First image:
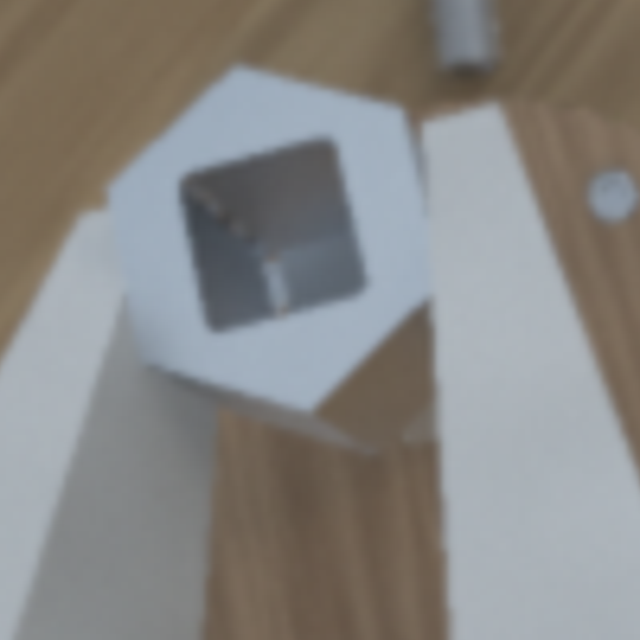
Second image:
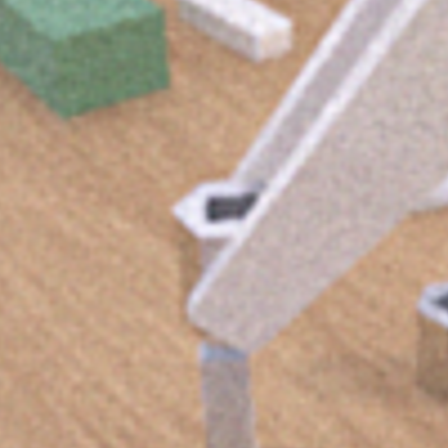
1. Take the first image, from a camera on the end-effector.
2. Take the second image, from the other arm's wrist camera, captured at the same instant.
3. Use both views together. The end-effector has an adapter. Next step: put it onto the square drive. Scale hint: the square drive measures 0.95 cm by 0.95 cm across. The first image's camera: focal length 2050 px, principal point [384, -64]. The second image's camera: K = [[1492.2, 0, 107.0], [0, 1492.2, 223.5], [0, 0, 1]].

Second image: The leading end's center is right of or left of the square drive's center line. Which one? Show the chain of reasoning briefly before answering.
Leading end at [238, 319], square drive at [225, 345]
Gap along the axis ≈ 6.0 mm
Pushed straight on, it lands at [240, 344]
Its miss has a component of 15.2 px right
Scale that way ≈ 5.2 px/mm
Offset = 15.2 / 5.2 = 2.9 mm
Answer: Right
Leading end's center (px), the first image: [345, 305]
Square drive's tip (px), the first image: [348, 281]
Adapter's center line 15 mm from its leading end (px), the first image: [303, 265]
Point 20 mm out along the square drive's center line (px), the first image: [296, 225]
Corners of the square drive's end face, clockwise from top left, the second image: [201, 330], [250, 330], [248, 359], [198, 360]
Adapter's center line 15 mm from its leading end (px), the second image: [234, 253]
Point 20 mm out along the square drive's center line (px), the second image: [219, 258]
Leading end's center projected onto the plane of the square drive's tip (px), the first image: [359, 319]
